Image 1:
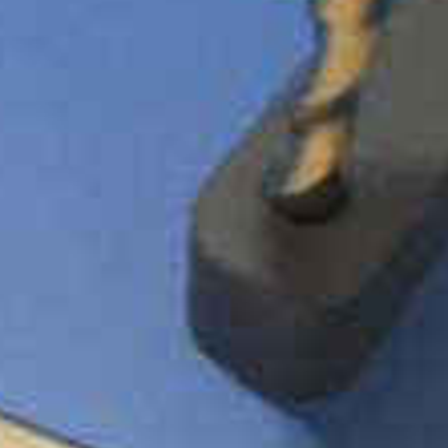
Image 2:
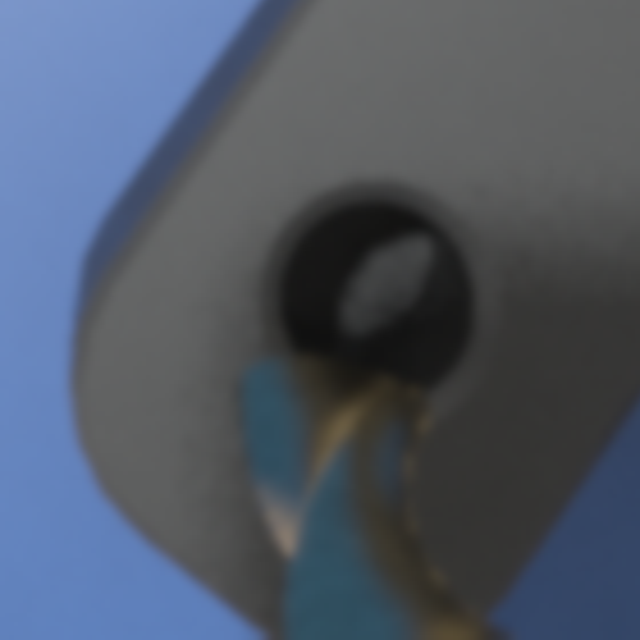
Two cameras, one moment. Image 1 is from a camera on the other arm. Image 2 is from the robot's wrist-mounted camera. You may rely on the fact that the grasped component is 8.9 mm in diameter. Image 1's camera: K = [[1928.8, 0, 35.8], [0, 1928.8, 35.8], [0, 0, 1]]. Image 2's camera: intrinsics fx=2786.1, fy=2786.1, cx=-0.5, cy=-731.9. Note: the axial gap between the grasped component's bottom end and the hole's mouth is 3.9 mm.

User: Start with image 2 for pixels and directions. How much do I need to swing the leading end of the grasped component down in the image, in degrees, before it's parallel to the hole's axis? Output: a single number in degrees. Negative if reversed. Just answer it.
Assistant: 12

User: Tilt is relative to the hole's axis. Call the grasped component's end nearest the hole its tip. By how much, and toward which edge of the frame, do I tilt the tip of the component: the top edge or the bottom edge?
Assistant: 12° toward the bottom edge

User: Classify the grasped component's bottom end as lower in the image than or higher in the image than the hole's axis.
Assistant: Lower

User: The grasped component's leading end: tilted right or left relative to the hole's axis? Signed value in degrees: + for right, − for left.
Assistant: -2

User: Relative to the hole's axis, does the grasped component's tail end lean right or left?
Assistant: Right

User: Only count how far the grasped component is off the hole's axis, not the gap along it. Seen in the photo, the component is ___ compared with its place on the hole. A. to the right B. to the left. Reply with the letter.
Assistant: B
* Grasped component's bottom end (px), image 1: [293, 195]
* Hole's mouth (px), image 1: [311, 188]
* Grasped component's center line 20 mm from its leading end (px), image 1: [315, 119]
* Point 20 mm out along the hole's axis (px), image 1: [323, 83]
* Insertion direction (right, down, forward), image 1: [0.04, 0.65, 0.76]
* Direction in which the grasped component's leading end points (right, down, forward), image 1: [0.00, 0.49, 0.87]
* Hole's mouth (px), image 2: [379, 305]
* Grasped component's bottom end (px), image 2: [329, 402]
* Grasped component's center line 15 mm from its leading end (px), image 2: [372, 550]
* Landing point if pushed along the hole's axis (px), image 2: [323, 386]
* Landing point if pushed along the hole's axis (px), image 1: [291, 214]
